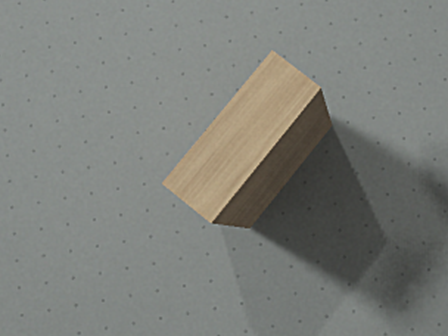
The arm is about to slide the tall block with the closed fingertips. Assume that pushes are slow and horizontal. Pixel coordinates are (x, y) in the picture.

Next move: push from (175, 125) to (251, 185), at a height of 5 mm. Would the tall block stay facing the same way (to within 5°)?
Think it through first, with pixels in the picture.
In the picture, it goes mostly right.
The center of mass is at (259, 150). Projected to the push's height, it's at (271, 160).
The push's line passes below the center of mass.
Pushing right, below the center of mass, turns it counterclockwise.
Answer: No
